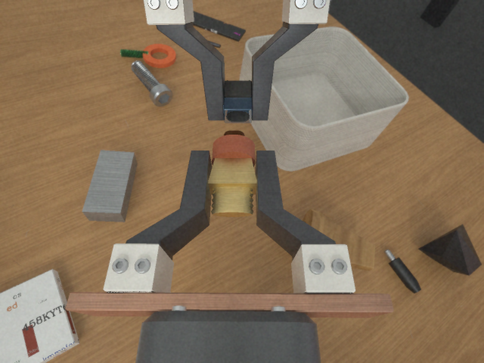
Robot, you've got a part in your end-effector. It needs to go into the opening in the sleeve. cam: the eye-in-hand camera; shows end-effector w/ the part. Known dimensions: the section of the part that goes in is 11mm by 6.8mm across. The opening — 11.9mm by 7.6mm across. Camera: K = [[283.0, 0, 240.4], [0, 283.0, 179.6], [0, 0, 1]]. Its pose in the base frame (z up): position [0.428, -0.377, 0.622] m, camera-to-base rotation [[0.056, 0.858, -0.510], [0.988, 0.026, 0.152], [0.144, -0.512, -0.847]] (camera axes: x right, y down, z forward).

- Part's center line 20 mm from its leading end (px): (233, 165)
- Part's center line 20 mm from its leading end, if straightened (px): (233, 165)
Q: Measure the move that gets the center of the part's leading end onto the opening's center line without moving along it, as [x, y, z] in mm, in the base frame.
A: [0.1, 1.5, 3.2]
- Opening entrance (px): (237, 116)
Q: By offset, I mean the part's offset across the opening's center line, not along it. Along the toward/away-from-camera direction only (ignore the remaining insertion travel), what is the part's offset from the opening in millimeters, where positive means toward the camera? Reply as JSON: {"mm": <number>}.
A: {"mm": -3.1}
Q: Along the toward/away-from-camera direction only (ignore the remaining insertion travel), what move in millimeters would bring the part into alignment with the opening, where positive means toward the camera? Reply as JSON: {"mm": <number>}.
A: {"mm": 3.1}
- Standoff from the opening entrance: 9.7 mm
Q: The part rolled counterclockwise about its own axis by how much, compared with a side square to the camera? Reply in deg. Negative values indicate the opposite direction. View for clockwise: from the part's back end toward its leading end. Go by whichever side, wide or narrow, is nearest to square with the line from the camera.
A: 3
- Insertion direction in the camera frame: [0.01, -0.86, 0.51]
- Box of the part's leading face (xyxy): [224, 130, 243, 138]
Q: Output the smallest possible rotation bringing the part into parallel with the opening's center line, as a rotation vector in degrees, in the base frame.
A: [0, 0, 0]
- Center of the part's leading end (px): (234, 134)
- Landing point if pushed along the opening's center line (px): (234, 120)
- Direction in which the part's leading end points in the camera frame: [0.01, -0.86, 0.51]
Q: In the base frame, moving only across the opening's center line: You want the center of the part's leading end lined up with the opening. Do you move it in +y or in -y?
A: +y
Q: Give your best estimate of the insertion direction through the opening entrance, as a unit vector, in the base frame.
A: [-1.00, 0.06, 0.01]
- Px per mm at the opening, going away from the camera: 1.3
